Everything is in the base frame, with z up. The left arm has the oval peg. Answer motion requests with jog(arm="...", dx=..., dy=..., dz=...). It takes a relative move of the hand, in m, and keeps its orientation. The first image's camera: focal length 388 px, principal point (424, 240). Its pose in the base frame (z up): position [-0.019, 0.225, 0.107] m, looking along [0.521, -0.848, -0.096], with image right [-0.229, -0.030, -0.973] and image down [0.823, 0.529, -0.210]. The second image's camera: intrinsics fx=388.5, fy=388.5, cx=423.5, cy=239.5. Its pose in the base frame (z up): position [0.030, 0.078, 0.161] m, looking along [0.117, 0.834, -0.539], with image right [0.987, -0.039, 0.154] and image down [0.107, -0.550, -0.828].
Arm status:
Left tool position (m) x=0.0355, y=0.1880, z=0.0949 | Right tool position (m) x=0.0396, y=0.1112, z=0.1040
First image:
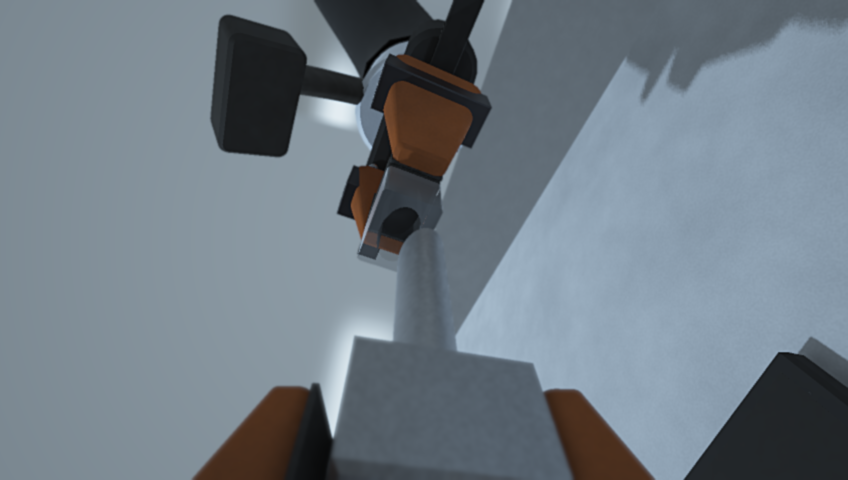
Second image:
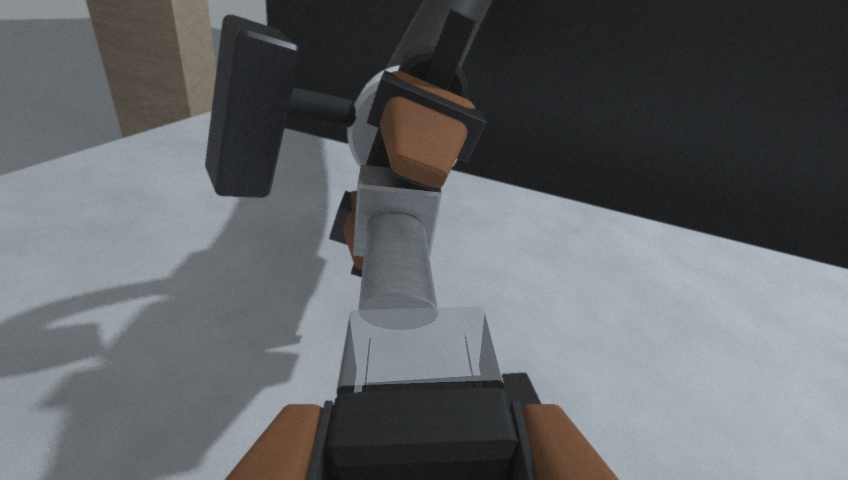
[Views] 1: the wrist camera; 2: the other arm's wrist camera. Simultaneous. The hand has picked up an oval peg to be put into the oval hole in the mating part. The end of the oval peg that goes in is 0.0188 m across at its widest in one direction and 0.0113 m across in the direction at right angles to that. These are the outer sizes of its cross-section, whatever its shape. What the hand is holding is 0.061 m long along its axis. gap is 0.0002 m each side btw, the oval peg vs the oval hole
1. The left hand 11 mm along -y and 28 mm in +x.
jog(arm="left", dx=0.0280, dy=-0.0110, dz=0.0000)
